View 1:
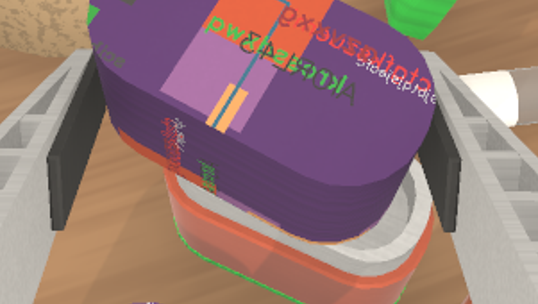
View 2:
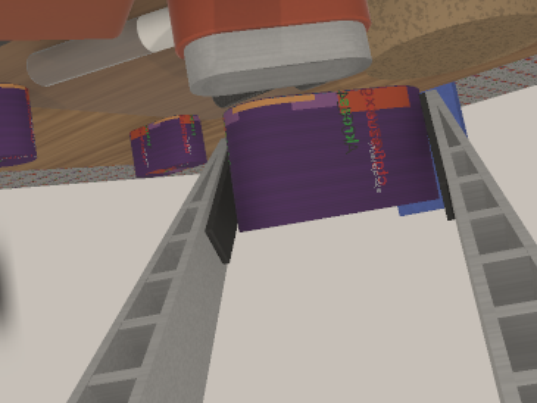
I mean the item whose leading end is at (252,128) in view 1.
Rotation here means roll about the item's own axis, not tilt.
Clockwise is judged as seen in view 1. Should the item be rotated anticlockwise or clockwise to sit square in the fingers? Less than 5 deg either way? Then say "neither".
Anticlockwise

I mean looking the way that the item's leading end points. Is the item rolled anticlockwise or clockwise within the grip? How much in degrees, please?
Clockwise, 28 deg

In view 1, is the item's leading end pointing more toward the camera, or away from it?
Away
